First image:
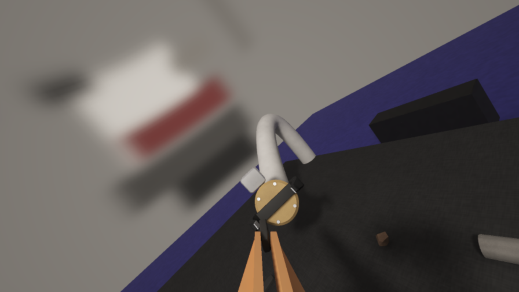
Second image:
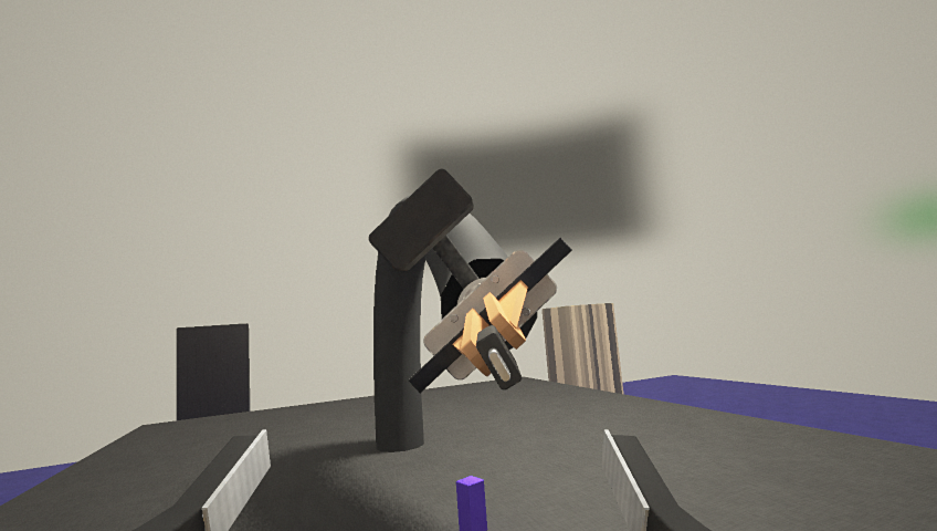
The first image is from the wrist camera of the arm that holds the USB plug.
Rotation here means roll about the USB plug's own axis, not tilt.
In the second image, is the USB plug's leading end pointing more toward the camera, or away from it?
Toward
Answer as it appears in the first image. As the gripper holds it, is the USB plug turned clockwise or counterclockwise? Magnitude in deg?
12° counterclockwise
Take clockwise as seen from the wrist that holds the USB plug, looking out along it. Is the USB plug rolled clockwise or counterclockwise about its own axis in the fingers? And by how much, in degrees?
12° counterclockwise
